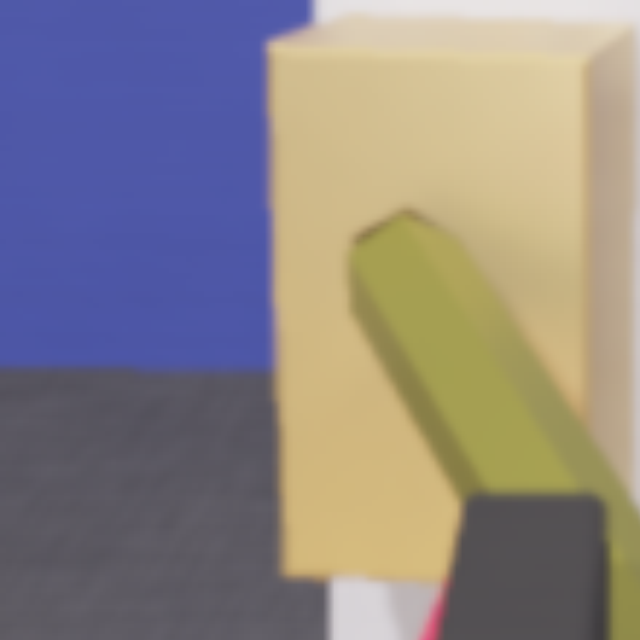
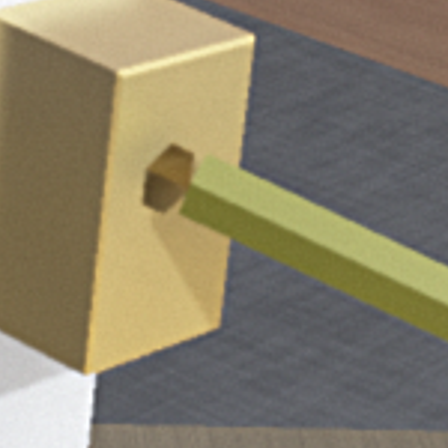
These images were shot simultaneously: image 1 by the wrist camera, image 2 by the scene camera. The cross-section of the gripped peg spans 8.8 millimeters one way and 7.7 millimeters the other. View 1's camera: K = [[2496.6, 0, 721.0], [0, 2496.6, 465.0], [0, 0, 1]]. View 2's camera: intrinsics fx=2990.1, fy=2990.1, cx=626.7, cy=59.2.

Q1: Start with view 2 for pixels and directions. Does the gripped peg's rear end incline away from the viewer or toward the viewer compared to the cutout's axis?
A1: Away
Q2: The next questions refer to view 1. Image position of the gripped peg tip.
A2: (402, 273)
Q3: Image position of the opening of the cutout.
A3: (409, 271)
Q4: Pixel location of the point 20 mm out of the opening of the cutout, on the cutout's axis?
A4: (334, 336)
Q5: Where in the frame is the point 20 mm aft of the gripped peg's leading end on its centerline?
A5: (495, 422)
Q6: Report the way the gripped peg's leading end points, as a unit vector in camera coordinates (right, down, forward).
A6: [-0.38, -0.52, 0.76]
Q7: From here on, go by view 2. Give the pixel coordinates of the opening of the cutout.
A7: (168, 178)
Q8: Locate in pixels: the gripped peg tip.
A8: (193, 183)
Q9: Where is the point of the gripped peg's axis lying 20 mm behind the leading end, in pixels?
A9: (350, 258)
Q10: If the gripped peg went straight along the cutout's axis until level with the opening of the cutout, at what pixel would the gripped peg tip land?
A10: (171, 173)
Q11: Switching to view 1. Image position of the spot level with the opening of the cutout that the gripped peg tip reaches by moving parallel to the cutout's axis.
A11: (414, 262)
